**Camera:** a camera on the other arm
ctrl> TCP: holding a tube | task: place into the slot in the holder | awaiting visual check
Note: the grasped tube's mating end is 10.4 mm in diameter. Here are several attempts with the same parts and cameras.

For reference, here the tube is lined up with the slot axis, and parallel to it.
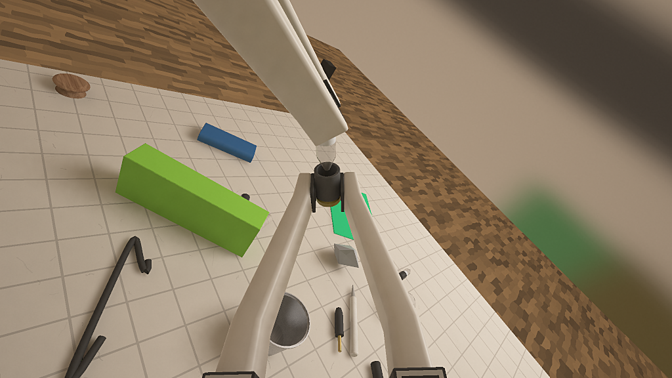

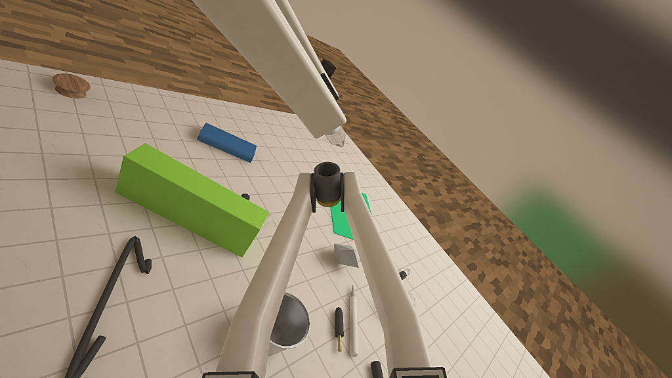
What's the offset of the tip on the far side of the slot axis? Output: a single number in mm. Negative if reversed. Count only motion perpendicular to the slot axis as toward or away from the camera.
18.3

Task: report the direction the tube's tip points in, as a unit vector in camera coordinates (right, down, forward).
[0.31, 0.40, 0.86]

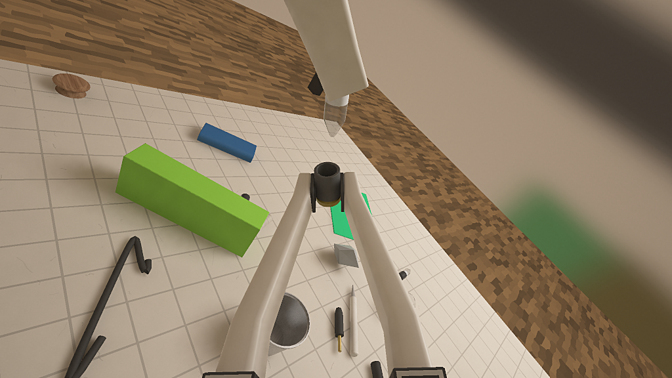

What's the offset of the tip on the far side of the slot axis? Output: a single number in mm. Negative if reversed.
-2.0

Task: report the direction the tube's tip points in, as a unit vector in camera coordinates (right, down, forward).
[-0.12, 0.72, 0.69]

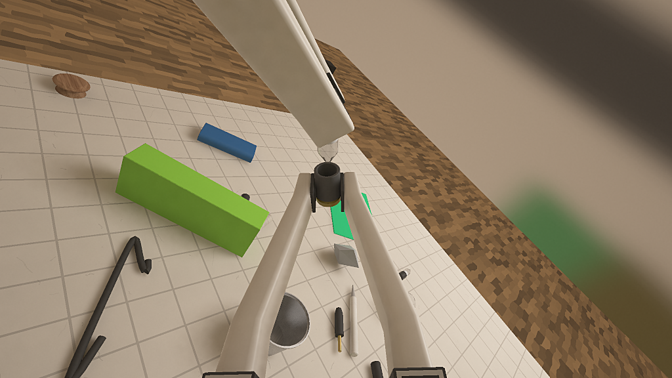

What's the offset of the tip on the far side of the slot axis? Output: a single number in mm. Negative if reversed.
-4.2

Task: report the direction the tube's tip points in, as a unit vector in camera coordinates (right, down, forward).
[-0.02, 0.55, 0.84]

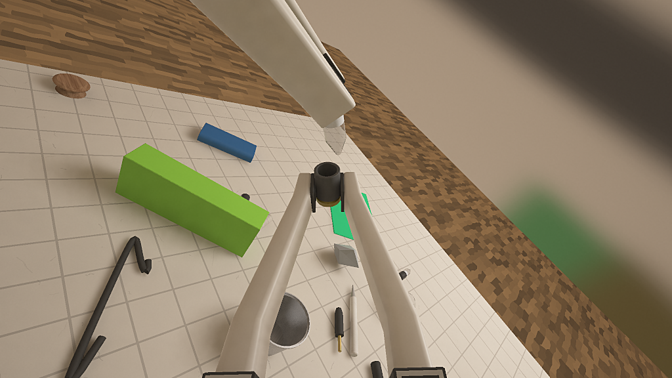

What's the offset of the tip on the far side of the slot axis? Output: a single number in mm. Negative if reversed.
-4.4

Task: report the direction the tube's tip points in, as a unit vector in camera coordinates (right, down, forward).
[0.13, 0.70, 0.71]

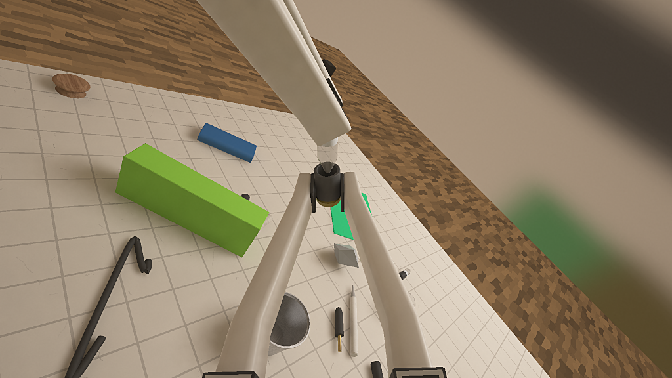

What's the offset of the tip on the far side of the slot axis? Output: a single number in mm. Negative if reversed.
-4.3

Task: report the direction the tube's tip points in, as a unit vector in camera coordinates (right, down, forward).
[-0.01, 0.76, 0.65]

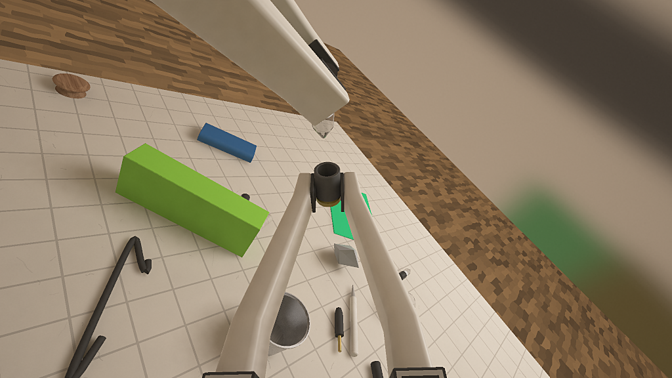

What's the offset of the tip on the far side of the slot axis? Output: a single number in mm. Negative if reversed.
-2.3

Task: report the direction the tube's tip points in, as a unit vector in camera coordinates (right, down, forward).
[-0.02, 0.46, 0.89]

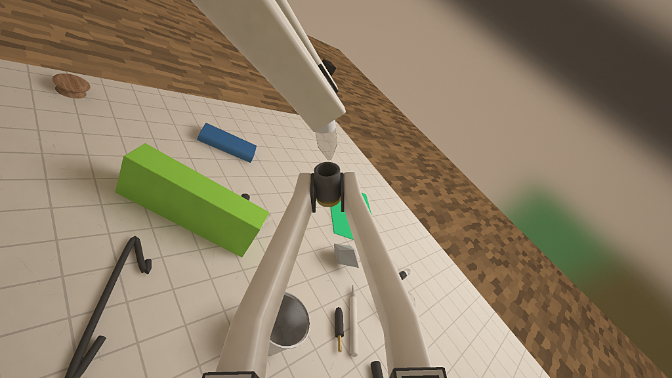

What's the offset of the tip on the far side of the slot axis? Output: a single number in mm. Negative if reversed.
0.3

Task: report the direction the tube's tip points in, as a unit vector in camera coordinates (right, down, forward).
[0.09, 0.74, 0.66]
